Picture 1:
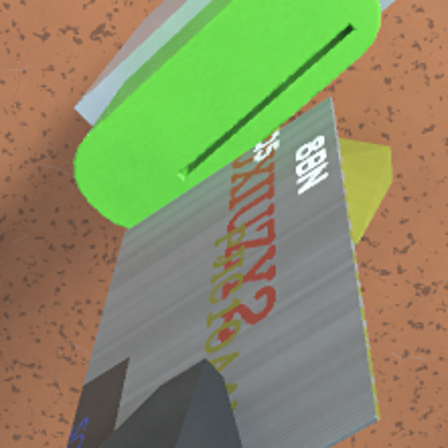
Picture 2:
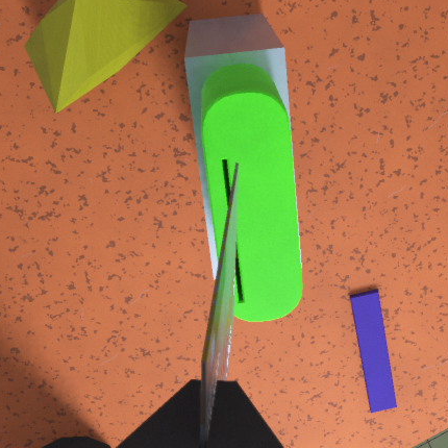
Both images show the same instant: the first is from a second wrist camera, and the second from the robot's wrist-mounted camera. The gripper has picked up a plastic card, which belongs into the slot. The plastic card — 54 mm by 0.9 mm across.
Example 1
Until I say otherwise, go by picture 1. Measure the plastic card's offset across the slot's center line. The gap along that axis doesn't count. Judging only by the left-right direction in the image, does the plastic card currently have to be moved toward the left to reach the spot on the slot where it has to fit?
No
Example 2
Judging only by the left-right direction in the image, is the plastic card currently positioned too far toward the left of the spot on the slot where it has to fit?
Yes
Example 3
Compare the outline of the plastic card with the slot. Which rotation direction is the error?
Clockwise
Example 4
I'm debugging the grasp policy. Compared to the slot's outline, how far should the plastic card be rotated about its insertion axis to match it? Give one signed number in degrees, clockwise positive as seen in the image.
-8°
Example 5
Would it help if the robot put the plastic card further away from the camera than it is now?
No
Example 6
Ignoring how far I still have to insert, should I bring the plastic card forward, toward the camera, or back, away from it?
I should bring it forward.
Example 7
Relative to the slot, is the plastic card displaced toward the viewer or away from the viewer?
Away from the viewer
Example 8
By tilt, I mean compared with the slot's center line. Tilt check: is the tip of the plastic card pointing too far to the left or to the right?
left
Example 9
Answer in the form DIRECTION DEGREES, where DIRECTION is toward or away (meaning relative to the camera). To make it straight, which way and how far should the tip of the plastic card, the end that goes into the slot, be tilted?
away 3
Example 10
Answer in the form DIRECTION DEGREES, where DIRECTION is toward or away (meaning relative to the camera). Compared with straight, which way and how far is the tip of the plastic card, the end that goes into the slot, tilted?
toward 3
